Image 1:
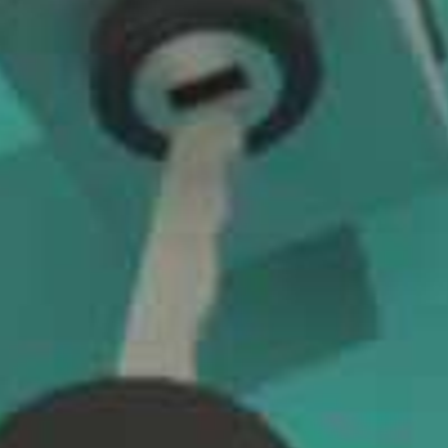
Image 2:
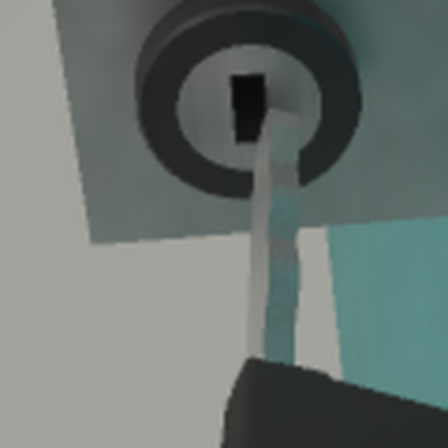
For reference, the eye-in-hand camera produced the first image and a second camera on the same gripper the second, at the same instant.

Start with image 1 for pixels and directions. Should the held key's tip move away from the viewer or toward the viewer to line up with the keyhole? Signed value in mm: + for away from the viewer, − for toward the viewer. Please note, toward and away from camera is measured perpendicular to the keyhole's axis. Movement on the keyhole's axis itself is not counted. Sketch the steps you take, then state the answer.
Image 1: leading end at [219, 122], keyhole at [207, 87]
Image 2: leading end at [280, 118], keyhole at [249, 108]
Let g be the gap along the axis, d the offset away from image 1's camera, and s the offset to the right in image 1
s ≈ 0.5 mm
In image 1 it looks 3.0 mm out along the axis: 0.69 g + 0.72 d = 3.0
In image 2 it looks 2.5 mm across the axis (right is positive): 0.96 d + 0.28 s = 2.5
Solving: g = 1.8 mm, d = 2.5 mm
=> -2.5
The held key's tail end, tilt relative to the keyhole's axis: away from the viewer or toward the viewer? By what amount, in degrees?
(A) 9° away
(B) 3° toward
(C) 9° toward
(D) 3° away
B
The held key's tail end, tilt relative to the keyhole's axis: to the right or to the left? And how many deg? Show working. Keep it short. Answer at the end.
Leading end at [219, 122]
30 mm back along its center line: [157, 401]
If it were straight, that would be at [267, 406]
The difference has a component of 107.6 px to the left
At about 13.61 px/mm, that's 107.6 / 13.61 = 7.9 mm
Its tail end leans asin(7.9 / 30) = 15° that way, so its leading end points to the right
=> 15° left
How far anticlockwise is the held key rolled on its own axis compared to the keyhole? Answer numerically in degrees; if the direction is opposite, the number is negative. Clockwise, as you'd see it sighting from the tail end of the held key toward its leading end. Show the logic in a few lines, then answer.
Across its leading end, its midline runs from [208, 121] to [231, 123]
Matched to the keyhole, that would run from [208, 124] to [230, 120]
So it's rolled about 21° clockwise
=> -21
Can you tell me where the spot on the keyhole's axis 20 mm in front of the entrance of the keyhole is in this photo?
[237, 266]
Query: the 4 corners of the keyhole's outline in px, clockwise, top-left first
[162, 90], [239, 61], [252, 85], [175, 113]
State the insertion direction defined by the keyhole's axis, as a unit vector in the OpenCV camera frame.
[-0.14, -0.80, 0.59]
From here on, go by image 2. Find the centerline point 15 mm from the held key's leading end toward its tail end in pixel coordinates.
[275, 254]
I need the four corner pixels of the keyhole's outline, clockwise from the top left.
[229, 74], [264, 72], [269, 141], [235, 144]
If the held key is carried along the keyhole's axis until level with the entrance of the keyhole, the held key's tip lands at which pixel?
[278, 107]
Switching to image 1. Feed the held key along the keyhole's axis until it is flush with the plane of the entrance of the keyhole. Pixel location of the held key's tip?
[217, 107]
